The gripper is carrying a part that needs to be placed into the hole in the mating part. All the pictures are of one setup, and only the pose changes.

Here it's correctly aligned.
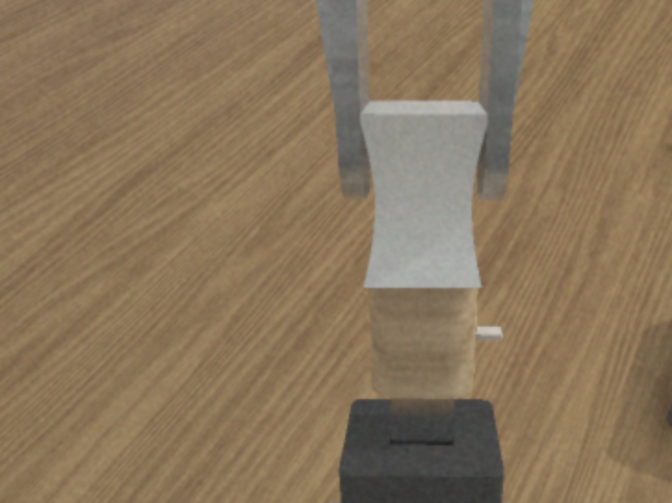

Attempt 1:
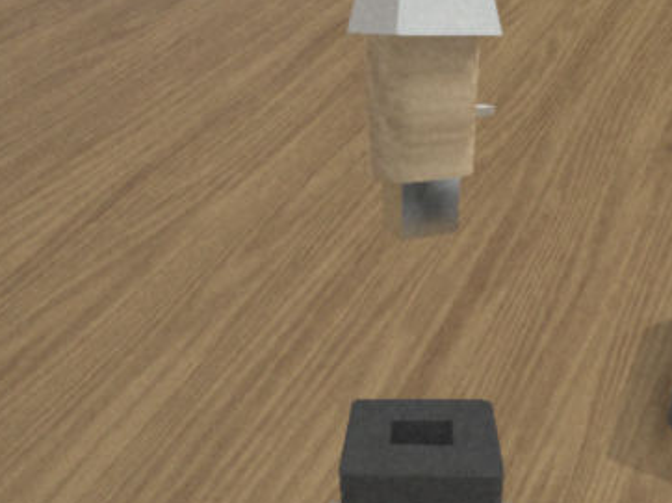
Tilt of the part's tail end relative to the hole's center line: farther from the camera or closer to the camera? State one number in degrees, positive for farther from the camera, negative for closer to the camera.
-0.7
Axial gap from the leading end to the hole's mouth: 28.0 mm

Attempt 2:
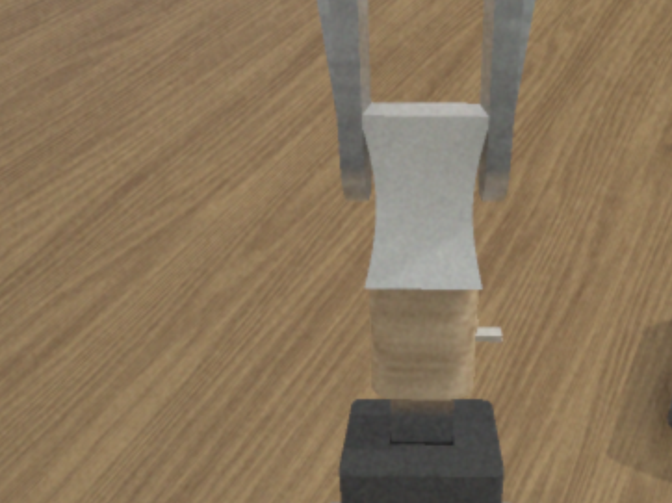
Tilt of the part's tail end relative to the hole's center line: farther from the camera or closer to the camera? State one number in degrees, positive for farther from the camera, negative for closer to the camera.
0.0
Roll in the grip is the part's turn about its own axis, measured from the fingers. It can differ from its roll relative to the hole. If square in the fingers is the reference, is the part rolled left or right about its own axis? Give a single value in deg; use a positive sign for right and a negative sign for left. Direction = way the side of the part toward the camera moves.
0.0
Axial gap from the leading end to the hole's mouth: 0.2 mm

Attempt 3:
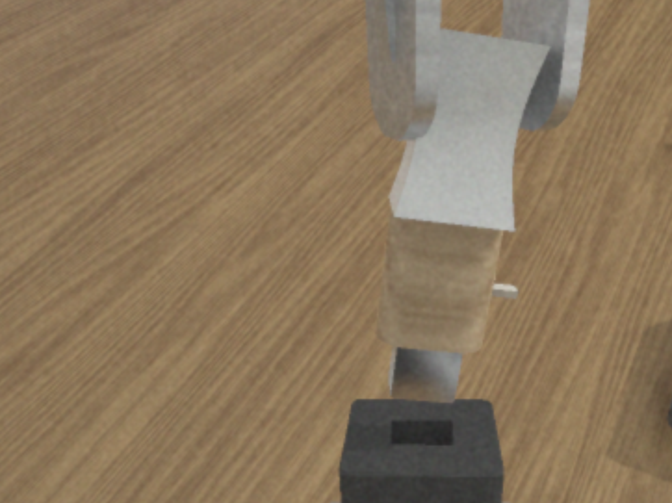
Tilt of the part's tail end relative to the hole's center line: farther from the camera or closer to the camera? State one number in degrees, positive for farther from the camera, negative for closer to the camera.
+4.4
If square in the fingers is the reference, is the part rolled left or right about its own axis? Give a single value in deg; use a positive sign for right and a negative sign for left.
-21.2
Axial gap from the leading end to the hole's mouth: 8.1 mm

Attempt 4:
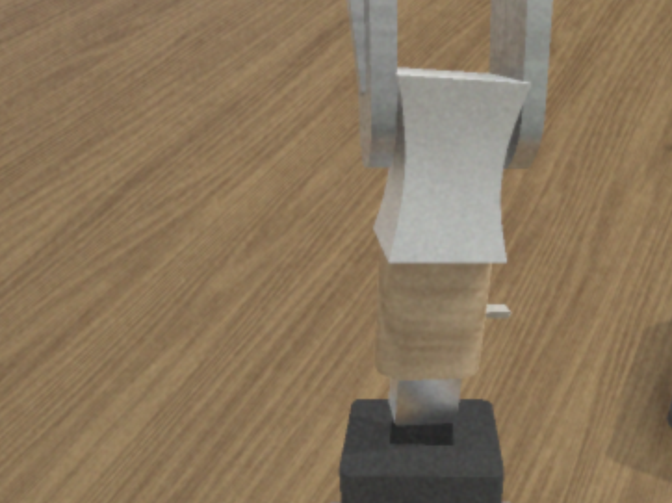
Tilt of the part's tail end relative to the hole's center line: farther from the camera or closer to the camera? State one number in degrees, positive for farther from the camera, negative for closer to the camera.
0.0
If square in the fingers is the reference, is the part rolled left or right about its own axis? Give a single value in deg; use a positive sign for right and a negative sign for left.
+0.2
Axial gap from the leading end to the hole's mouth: 4.1 mm

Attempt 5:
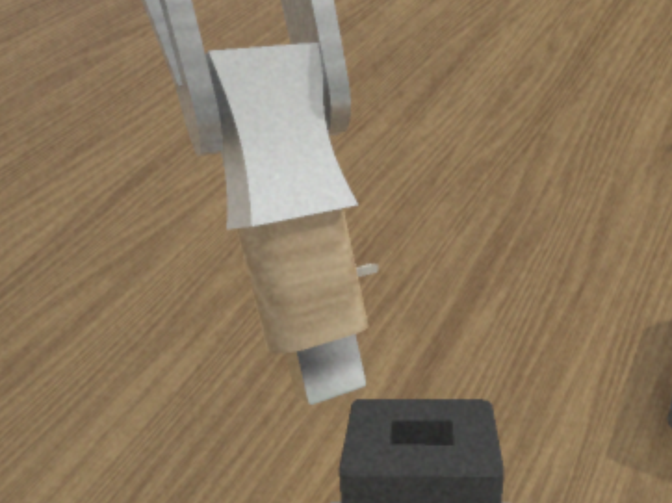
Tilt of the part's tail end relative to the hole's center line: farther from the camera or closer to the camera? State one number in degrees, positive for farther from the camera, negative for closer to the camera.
+12.5
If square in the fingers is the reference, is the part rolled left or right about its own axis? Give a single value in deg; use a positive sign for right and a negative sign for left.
+5.2
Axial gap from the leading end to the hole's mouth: 6.6 mm

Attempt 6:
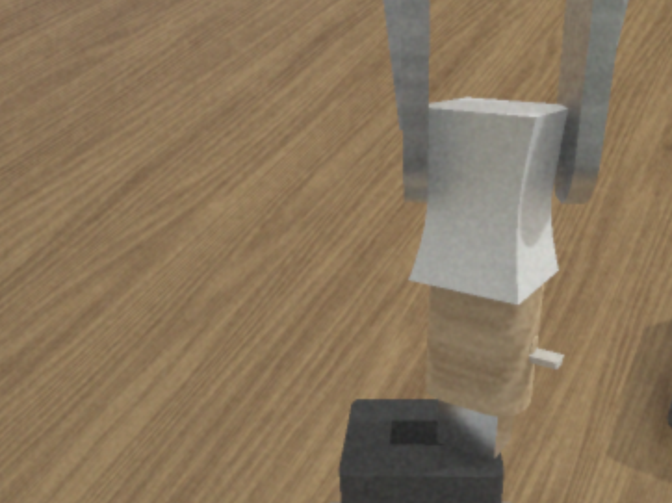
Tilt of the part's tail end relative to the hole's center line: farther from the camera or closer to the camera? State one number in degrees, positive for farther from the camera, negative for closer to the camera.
0.0
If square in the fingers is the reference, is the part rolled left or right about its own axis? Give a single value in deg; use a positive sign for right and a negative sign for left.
-29.6
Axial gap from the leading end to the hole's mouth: 0.9 mm
